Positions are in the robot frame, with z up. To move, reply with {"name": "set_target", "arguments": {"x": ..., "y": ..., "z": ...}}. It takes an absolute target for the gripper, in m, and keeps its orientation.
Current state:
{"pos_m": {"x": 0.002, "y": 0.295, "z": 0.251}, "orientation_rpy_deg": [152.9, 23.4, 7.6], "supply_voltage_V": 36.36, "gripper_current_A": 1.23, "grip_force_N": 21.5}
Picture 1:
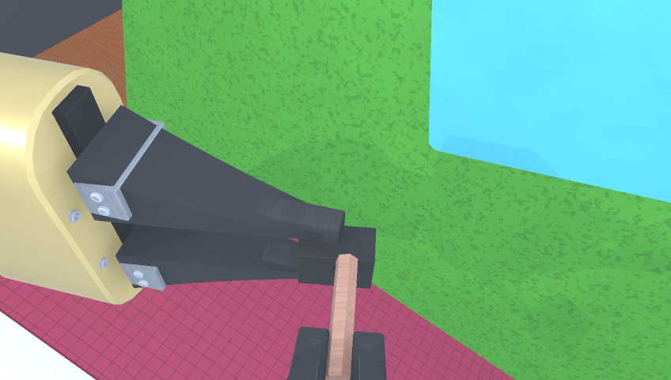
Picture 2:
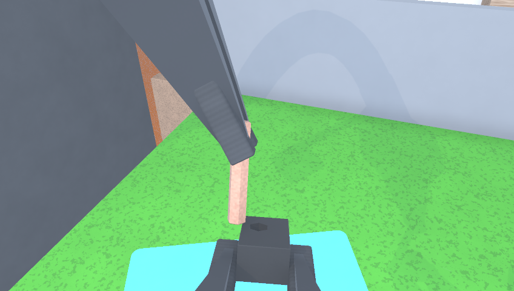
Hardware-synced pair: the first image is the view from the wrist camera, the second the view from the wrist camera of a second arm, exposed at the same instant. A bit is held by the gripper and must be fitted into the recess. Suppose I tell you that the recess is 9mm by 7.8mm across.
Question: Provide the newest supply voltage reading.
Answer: 36.36 V
